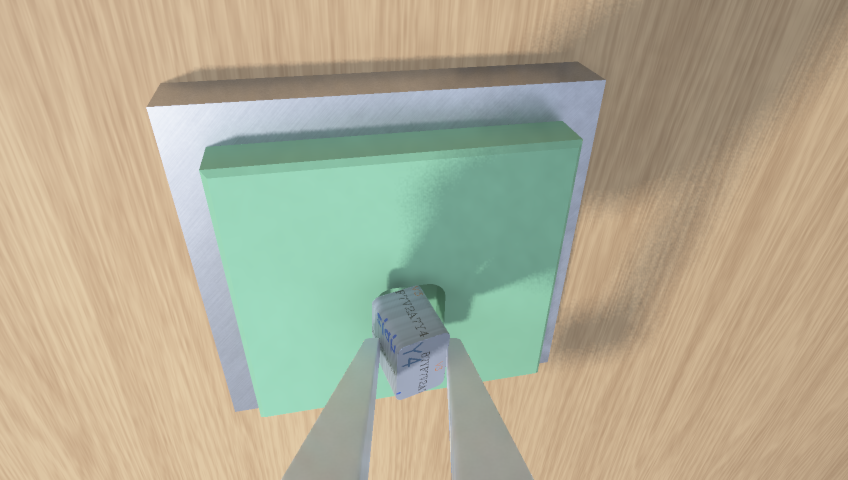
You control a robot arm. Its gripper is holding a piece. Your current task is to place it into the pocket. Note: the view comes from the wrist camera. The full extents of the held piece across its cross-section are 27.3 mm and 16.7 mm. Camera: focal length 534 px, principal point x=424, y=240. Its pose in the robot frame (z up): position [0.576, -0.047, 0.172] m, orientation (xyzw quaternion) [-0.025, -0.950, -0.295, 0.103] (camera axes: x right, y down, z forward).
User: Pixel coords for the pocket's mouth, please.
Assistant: x=410, y=324
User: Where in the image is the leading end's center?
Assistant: x=396, y=319
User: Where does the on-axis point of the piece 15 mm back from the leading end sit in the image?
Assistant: x=415, y=354
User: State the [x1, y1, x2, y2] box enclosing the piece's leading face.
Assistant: [371, 283, 421, 352]
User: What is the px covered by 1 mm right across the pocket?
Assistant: 2.9
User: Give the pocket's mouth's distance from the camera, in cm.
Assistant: 19.0 cm
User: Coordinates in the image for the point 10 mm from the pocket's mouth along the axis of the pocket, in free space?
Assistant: x=416, y=345
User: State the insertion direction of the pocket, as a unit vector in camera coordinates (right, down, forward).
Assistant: [-0.21, -0.56, 0.80]
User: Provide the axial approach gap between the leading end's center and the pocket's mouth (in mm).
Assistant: 7.4
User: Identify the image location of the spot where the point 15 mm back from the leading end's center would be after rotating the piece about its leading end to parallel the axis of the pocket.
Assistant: x=404, y=352
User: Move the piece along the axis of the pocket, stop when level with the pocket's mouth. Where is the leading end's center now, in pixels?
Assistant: x=392, y=304
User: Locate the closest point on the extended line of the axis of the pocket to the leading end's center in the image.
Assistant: x=414, y=339
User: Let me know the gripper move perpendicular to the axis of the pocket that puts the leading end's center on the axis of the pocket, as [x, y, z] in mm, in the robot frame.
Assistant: [-6.3, 10.6, 0.0]
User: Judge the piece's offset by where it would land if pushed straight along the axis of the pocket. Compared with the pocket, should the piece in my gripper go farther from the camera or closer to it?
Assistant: It should go farther from the camera.
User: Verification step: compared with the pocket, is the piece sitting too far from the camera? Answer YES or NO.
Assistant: NO
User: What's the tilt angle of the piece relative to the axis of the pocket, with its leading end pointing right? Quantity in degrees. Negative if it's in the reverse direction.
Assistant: -11.7
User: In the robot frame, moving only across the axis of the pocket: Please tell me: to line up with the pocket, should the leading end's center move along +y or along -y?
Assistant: +y
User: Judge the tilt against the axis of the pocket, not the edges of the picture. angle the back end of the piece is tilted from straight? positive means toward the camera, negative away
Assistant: -10.1°
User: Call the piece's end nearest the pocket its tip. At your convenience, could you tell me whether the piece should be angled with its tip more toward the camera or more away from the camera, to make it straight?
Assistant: Away
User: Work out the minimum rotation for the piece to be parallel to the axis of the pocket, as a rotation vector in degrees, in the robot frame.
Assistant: [8, 13, 0]
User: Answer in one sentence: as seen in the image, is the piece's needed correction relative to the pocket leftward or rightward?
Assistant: Its needed correction is rightward.
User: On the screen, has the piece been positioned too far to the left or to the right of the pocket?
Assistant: It has been positioned too far to the left.
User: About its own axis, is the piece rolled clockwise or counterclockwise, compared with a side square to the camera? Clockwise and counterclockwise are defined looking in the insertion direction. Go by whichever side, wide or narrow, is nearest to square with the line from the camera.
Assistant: Clockwise
